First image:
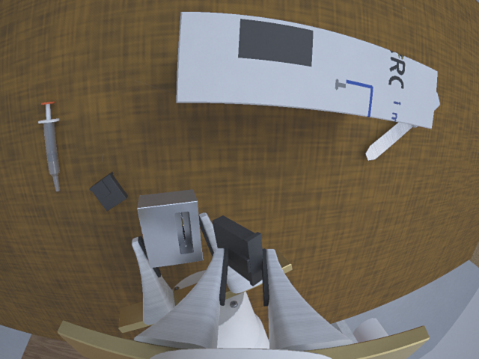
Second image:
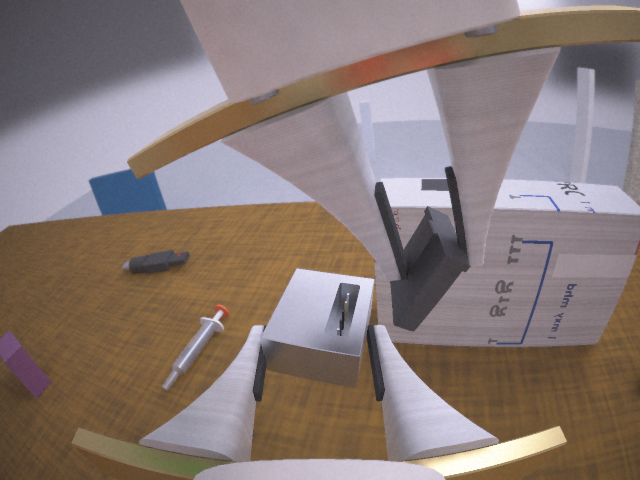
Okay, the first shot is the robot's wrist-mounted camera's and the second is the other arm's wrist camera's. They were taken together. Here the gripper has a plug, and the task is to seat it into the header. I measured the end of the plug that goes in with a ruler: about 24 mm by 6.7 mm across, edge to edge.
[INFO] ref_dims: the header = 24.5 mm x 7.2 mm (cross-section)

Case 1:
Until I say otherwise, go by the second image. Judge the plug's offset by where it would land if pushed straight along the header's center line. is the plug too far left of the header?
no
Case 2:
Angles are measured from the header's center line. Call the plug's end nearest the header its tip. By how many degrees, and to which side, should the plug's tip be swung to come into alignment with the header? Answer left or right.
21 degrees, right
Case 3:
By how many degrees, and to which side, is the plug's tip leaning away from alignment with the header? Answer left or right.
21 degrees, left
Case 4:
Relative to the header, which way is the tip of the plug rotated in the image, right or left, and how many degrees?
Left, 21 degrees
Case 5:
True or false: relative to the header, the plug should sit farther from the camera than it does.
True
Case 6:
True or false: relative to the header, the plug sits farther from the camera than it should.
False
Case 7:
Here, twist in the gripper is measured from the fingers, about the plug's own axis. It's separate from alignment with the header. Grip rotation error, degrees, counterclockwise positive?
+9°
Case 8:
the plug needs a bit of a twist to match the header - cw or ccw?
cw
